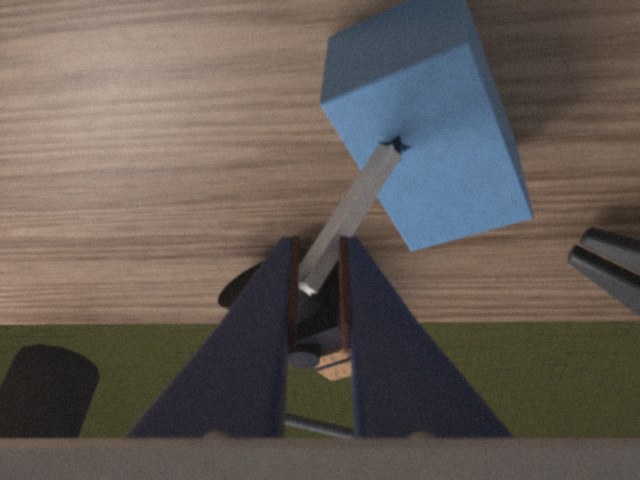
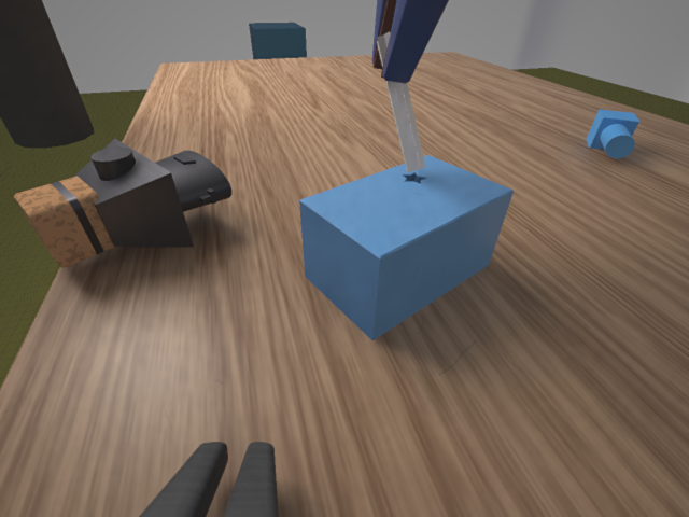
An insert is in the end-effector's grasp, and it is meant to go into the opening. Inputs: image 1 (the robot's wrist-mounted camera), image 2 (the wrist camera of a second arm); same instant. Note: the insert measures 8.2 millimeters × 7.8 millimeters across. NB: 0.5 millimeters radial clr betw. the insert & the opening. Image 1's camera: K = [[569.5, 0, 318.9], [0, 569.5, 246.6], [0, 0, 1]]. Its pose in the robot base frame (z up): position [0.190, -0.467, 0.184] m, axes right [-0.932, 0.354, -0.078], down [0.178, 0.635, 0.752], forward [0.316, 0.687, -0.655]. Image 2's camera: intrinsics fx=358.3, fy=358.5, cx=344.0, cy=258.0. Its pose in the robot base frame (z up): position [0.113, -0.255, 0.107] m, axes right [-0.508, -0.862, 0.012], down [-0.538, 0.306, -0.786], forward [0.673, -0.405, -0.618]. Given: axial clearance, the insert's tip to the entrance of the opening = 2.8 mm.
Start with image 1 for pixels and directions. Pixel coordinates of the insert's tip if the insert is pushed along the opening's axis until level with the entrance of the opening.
[389, 146]
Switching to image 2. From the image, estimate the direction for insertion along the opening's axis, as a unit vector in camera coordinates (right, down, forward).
[-0.01, 0.79, 0.62]
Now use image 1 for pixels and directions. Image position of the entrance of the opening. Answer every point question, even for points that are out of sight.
[394, 148]
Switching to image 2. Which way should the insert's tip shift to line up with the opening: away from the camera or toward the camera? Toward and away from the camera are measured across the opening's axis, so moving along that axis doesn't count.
toward
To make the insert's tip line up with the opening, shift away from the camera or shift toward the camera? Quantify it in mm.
2 mm toward
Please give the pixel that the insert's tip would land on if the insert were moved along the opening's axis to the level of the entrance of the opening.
[414, 176]
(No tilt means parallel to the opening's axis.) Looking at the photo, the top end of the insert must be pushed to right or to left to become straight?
right
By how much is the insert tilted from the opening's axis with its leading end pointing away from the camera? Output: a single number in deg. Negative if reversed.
-20.1
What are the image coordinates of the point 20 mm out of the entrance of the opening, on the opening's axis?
[420, 131]
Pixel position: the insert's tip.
[415, 170]
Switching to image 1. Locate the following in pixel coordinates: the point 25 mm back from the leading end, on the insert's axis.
[351, 211]
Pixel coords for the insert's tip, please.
[389, 152]
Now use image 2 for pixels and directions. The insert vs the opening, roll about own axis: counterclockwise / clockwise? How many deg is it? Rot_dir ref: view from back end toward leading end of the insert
2.1 degrees clockwise
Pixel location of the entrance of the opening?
[414, 177]
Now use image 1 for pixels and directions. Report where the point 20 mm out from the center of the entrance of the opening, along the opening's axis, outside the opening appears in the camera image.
[394, 192]
